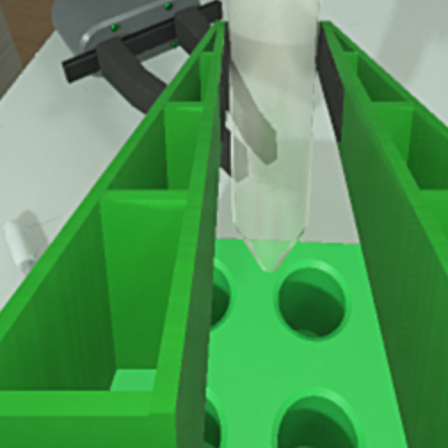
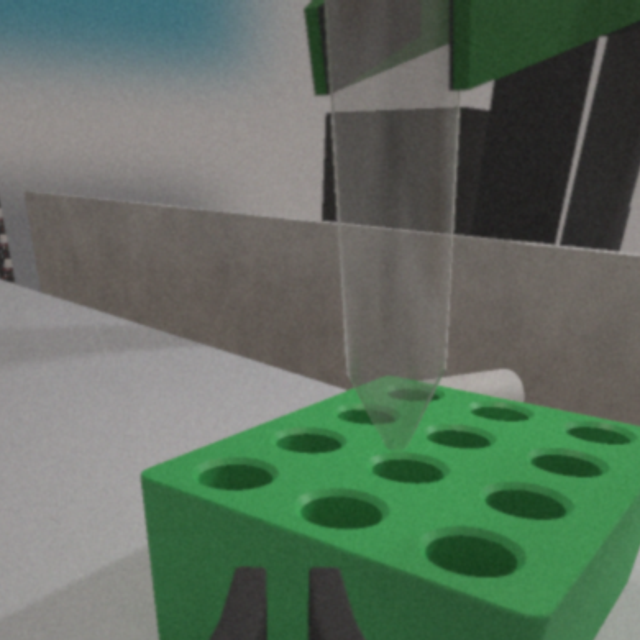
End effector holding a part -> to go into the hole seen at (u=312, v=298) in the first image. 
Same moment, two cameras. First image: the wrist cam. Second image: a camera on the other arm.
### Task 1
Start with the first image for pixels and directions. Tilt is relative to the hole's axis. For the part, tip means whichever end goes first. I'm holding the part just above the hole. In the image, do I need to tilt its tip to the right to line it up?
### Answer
No
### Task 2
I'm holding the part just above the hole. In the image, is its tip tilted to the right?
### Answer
Yes
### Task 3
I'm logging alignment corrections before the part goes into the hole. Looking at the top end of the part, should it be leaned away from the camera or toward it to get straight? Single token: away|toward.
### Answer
toward
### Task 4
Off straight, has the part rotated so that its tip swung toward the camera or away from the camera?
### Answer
Toward the camera
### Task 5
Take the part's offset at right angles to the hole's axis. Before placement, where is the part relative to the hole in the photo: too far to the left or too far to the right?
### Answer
It's too far to the left.
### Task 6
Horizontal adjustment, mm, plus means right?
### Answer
16.3 mm
